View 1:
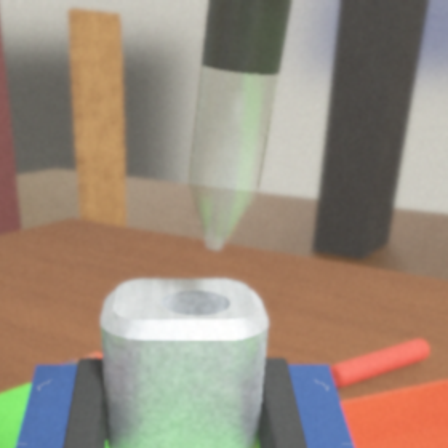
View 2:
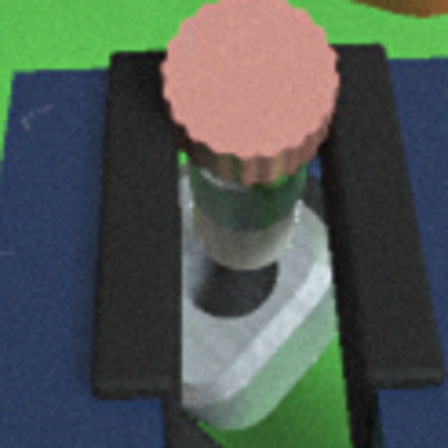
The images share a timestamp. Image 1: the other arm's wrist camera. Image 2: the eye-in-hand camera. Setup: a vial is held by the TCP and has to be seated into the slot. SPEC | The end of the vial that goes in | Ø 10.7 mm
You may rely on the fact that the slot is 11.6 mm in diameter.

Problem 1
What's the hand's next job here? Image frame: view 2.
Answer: Tilt the vial's back end 7.4 degrees left, pivoting on its tip. Shift the vial 3.0 mm left and 0.9 mm down in the image. Then slide it straight in.

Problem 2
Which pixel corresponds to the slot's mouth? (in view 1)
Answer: [195, 302]

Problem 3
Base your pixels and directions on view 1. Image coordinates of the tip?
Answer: [214, 246]

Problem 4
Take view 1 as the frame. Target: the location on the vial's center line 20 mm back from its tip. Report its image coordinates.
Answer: [234, 111]

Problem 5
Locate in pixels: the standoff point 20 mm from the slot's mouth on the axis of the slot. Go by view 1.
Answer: [198, 179]

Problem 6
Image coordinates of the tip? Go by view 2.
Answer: [243, 242]

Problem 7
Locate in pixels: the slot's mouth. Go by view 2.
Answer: [229, 269]

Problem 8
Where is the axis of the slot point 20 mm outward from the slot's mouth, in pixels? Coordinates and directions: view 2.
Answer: [204, 228]

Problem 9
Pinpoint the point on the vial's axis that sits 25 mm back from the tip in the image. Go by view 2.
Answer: [246, 176]

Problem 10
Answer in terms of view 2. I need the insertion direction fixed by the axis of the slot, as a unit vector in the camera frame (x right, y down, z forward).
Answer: [0.12, 0.33, 0.94]

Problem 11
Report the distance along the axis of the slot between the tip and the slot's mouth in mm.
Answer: 10.0 mm

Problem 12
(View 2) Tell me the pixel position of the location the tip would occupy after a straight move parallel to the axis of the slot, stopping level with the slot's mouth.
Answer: [254, 261]

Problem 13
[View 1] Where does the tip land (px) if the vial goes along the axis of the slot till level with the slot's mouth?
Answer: [212, 305]
